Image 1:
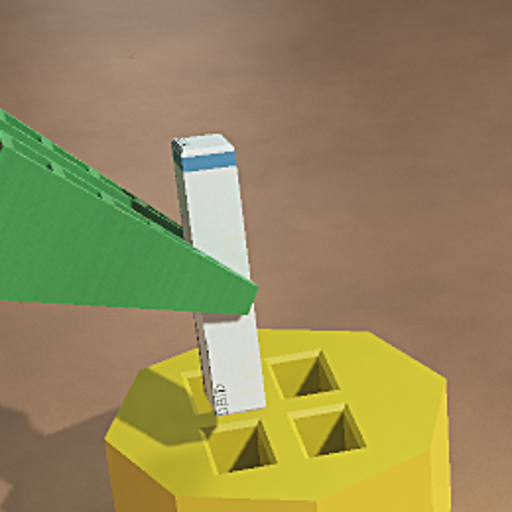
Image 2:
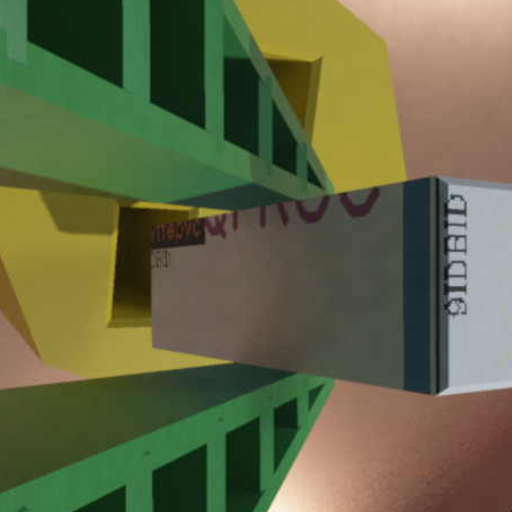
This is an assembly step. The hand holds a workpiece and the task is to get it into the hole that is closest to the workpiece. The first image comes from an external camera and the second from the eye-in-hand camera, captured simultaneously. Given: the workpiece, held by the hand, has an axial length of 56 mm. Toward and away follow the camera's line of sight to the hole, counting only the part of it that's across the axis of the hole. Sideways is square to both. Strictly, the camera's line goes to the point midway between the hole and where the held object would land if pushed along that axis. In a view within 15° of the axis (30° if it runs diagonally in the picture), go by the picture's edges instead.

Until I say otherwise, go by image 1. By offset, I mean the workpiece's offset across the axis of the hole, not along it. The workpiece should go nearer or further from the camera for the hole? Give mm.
Further, 0.7 mm.
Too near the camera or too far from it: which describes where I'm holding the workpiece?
Too near the camera.
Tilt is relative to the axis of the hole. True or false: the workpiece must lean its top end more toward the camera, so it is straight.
True
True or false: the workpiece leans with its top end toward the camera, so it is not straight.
False
